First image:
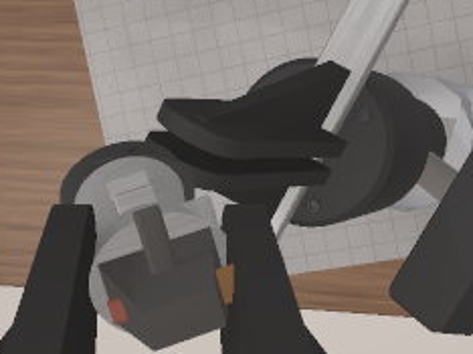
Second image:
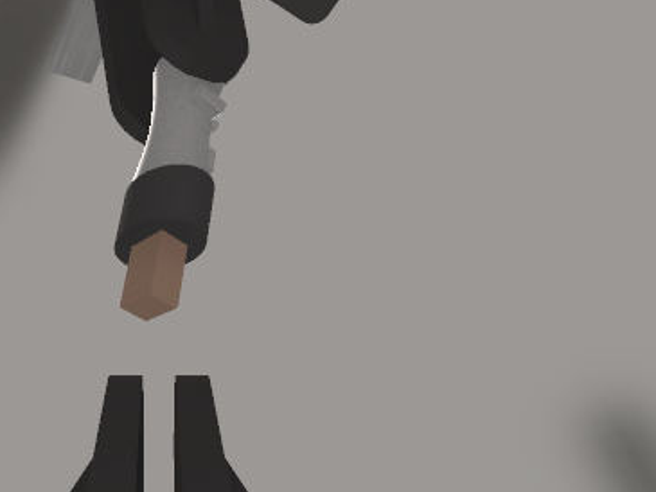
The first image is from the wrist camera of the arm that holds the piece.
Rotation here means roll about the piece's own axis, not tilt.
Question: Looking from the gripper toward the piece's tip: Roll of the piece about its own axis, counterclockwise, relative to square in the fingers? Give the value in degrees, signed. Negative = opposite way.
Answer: 17
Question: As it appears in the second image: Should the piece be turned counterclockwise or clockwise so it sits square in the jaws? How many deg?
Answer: 17° counterclockwise
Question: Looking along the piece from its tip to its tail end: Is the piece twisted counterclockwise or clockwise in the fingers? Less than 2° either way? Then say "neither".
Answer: clockwise
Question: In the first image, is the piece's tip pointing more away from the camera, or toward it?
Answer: away
